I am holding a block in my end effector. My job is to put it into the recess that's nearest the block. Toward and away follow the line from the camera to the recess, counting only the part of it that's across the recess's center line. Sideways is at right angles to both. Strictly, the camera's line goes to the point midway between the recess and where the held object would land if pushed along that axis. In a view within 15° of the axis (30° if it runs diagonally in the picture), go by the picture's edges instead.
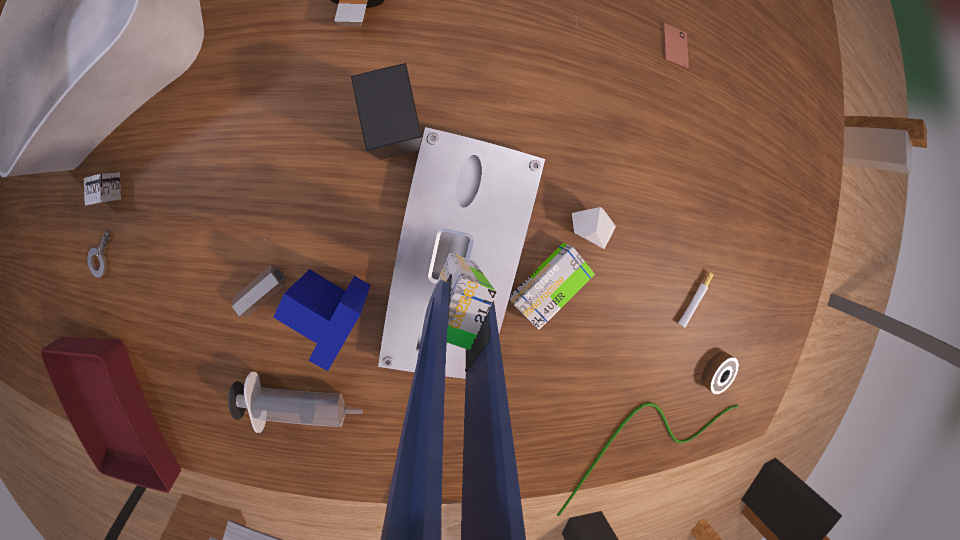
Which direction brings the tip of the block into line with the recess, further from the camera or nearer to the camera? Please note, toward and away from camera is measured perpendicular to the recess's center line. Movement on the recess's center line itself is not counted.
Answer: nearer

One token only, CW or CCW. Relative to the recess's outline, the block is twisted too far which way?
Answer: CW

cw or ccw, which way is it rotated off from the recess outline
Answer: cw

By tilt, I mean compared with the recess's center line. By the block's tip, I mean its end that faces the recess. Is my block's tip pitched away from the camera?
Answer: Yes.

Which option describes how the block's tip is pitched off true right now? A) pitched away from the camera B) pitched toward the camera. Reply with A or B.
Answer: A
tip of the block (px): (453, 280)
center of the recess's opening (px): (450, 258)
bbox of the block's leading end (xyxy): [430, 251, 476, 307]
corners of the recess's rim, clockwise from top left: (441, 231), (471, 237), (460, 284), (430, 279)
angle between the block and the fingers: 22 degrees
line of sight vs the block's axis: 16 degrees
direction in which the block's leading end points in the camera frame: [-0.16, -0.23, 0.96]

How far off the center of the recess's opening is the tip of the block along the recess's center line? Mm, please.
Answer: Unclear from nearly end-on: roughly 7 to 29 mm. A side view would settle it.
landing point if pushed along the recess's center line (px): (448, 268)
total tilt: 2 degrees
